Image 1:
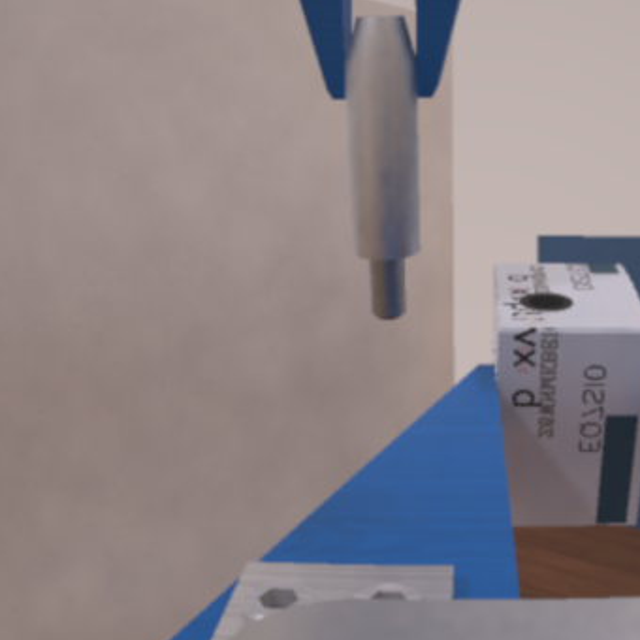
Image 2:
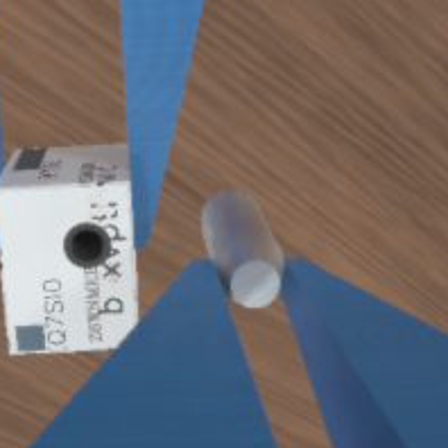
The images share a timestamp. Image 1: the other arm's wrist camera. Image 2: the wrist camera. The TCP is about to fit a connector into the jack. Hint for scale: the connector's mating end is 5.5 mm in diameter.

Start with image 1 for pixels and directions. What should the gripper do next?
Shift the connector 25.6 mm to the right and 6.4 mm further from the camera. Then push it straight in.
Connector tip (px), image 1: x=388, y=315
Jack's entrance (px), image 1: x=546, y=301
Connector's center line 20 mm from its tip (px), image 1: x=384, y=193
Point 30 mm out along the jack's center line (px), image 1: x=551, y=122
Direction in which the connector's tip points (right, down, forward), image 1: [0.00, 0.89, 0.46]
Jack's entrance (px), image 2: x=87, y=245
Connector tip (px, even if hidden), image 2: x=225, y=204
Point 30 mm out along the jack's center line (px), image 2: x=79, y=300
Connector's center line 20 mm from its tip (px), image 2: x=236, y=233
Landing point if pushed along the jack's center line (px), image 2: x=225, y=203
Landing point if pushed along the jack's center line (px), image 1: x=388, y=316
